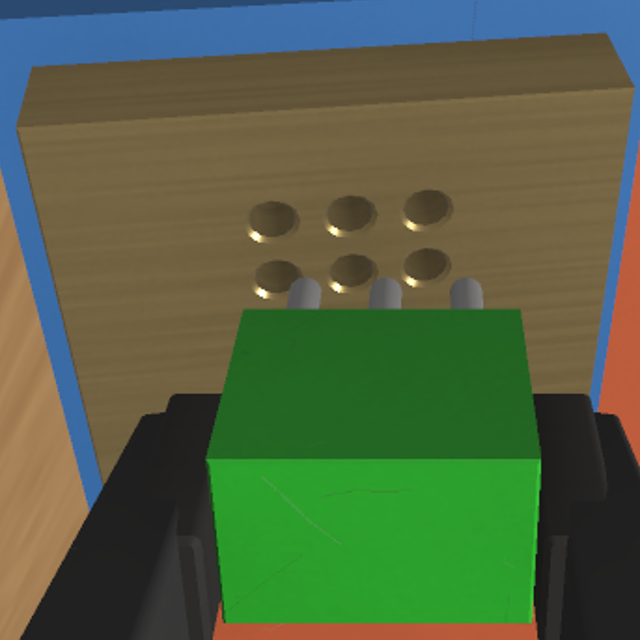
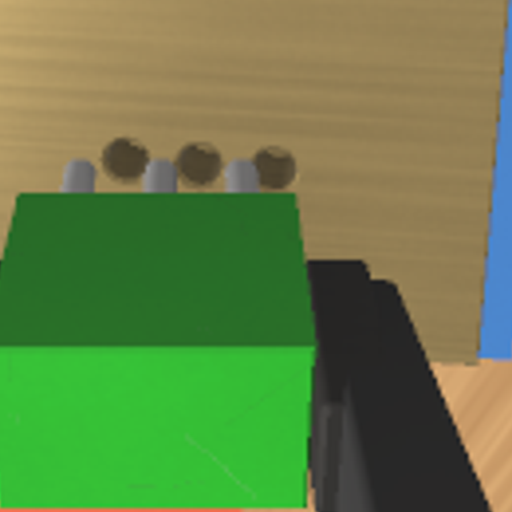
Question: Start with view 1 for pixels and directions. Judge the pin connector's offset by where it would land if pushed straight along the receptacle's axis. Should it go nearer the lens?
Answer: Yes

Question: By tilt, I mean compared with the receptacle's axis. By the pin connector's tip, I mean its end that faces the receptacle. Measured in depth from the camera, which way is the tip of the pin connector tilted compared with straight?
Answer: Away from the camera

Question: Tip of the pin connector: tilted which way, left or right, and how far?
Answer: 7° to the right

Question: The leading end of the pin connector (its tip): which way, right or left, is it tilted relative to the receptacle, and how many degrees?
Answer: Right, 7°

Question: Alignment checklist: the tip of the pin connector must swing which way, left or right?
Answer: left

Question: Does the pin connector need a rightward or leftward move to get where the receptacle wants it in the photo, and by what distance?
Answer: Leftward, 3 mm
